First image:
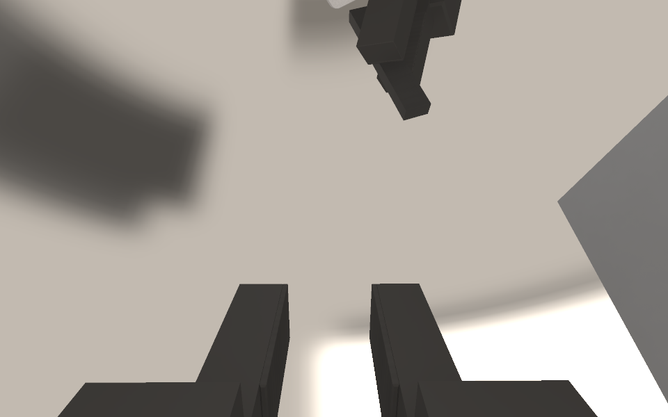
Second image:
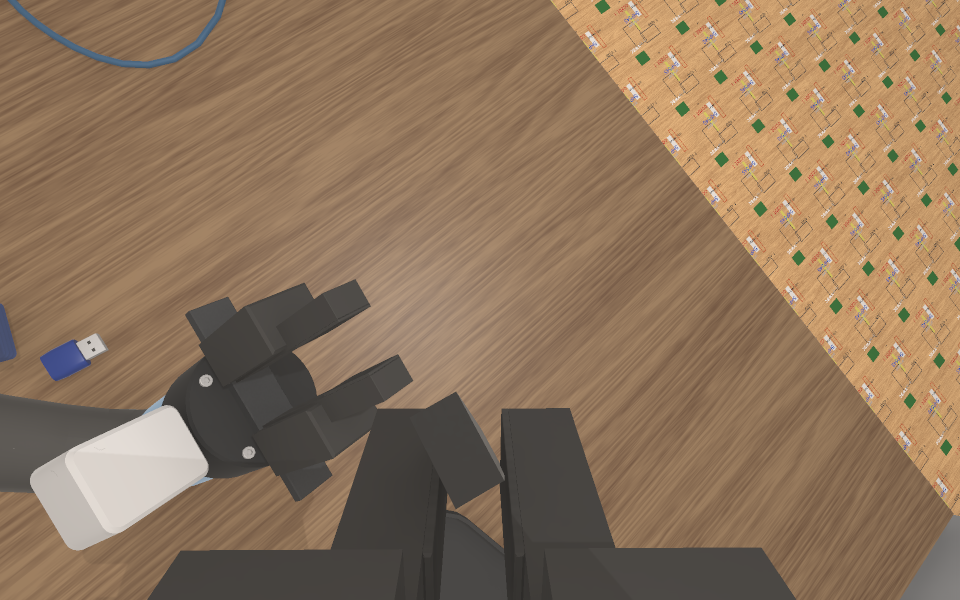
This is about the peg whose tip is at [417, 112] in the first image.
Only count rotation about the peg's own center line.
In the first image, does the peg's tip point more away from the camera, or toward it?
toward

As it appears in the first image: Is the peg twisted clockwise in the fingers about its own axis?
yes

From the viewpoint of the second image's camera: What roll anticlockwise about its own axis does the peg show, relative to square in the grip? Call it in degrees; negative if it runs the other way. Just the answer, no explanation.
29.0
